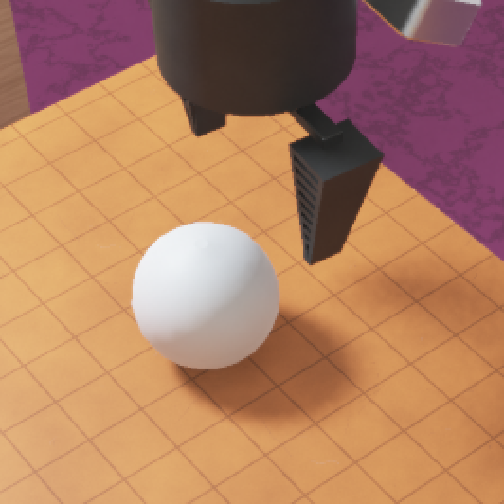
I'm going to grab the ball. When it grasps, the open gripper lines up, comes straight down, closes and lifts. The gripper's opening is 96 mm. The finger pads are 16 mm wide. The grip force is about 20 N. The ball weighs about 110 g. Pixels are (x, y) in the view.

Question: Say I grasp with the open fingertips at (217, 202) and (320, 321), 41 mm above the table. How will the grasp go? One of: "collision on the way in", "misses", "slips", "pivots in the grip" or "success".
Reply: slips
